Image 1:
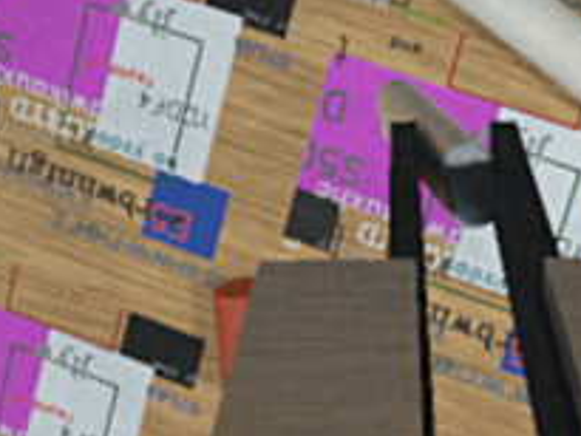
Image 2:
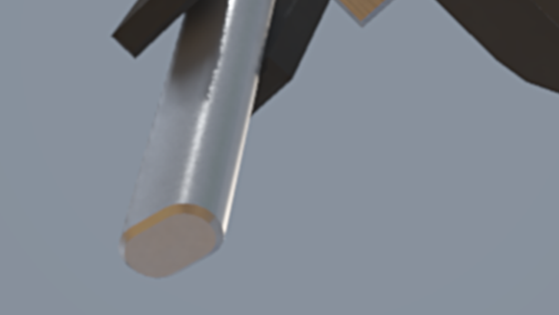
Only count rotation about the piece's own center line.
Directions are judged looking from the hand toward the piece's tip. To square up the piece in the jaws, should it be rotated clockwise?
Yes
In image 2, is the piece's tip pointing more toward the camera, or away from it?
Toward
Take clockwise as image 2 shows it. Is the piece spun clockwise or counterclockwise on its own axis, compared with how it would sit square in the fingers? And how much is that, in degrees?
10.1° clockwise
